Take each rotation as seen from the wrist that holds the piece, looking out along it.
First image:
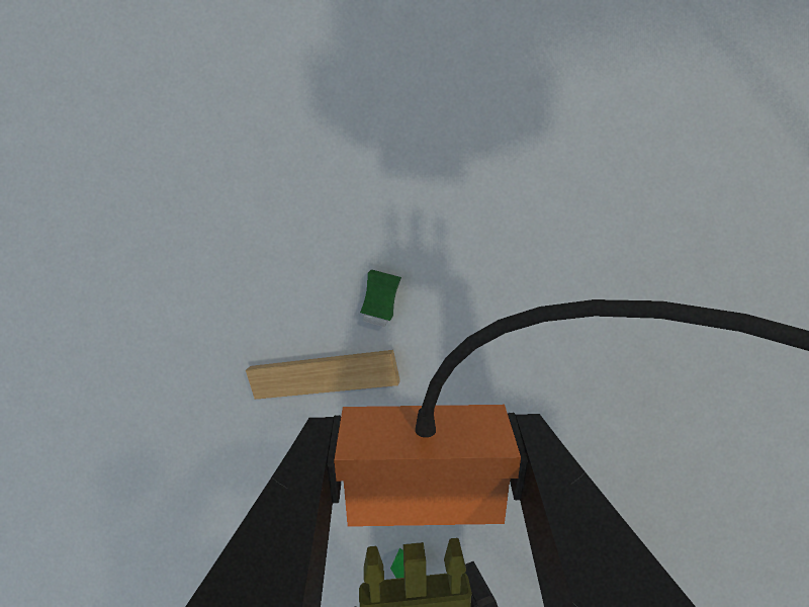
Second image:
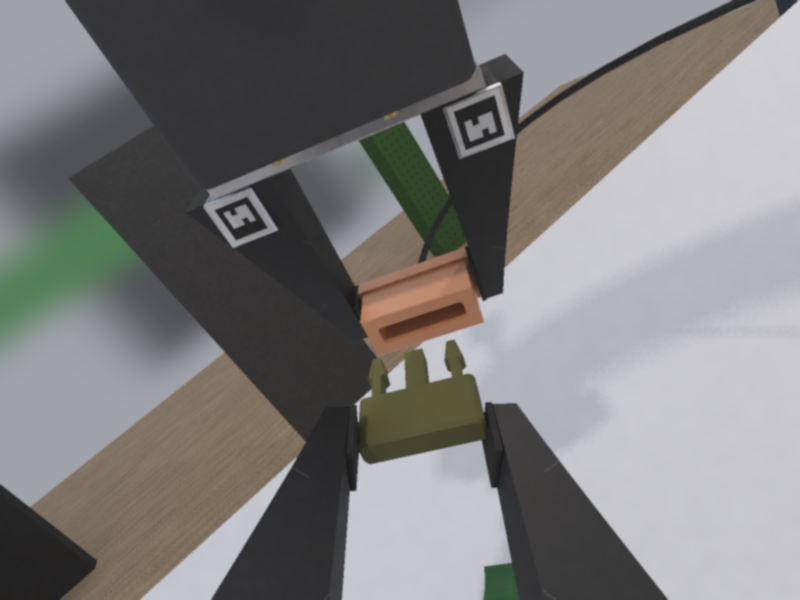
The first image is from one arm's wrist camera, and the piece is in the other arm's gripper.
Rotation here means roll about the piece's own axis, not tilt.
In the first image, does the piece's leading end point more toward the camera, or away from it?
Toward
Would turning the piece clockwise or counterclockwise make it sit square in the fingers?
Clockwise
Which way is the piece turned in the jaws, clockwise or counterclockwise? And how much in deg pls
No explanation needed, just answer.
Counterclockwise, 16°
